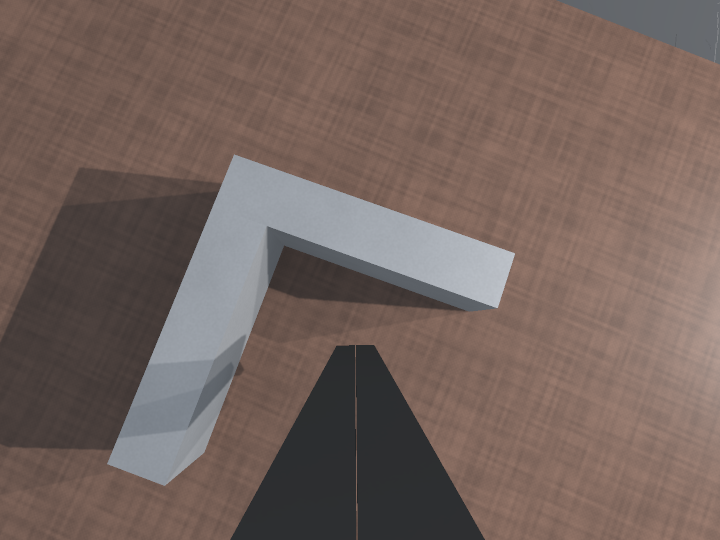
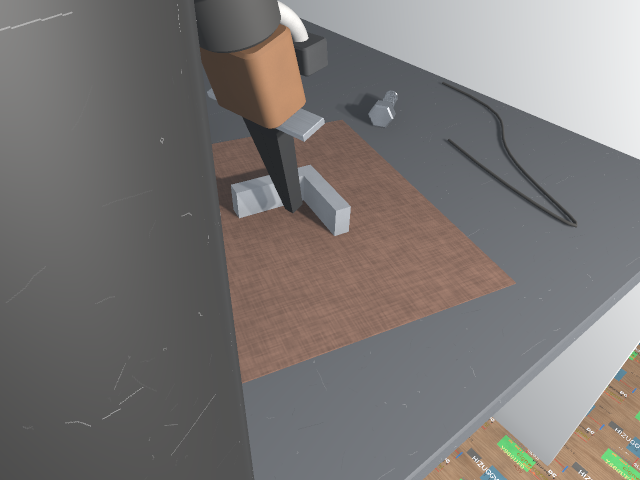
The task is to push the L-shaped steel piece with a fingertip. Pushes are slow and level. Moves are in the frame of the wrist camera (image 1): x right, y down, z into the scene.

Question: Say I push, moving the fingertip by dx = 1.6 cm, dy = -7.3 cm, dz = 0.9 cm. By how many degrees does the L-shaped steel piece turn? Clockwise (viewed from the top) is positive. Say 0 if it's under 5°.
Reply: -35

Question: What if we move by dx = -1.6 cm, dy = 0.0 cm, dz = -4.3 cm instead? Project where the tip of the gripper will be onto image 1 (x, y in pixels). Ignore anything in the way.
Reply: (274, 412)
